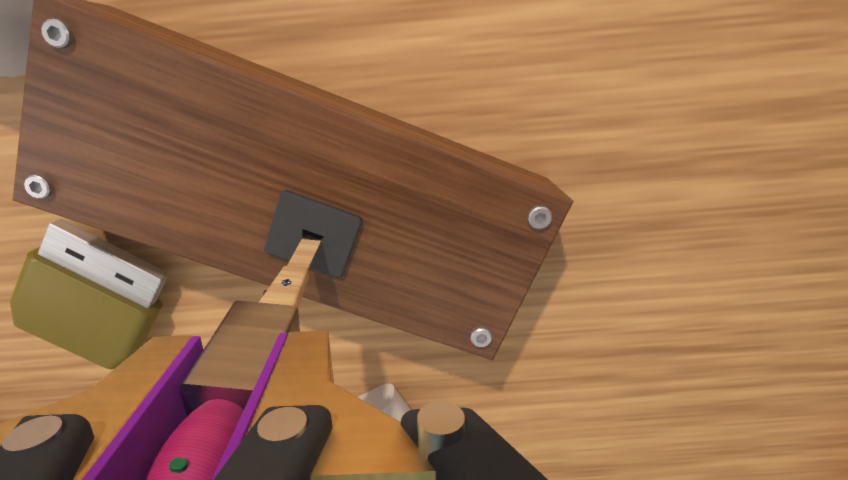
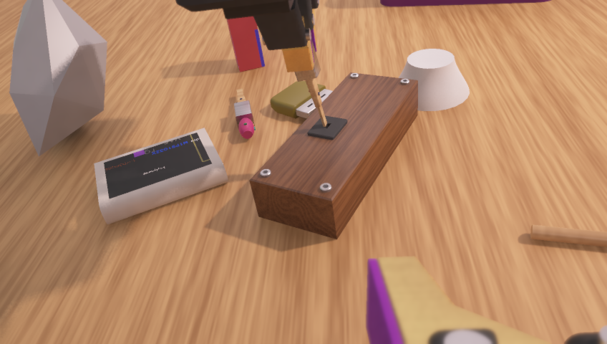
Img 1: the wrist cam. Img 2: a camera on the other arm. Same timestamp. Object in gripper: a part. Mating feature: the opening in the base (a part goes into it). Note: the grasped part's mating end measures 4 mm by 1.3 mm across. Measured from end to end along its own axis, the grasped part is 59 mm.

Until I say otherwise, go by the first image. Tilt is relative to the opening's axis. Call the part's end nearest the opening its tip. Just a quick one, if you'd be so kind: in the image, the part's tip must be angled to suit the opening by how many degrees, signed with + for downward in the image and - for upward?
+10°
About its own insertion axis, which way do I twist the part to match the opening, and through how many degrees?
Clockwise, through 17 degrees.
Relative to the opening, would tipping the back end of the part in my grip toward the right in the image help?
Yes
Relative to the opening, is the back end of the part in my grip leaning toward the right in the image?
No
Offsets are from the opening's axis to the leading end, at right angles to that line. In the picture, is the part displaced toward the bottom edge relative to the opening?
Yes
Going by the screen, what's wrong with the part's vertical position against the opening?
It's low
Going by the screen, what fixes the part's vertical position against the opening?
Bring it higher
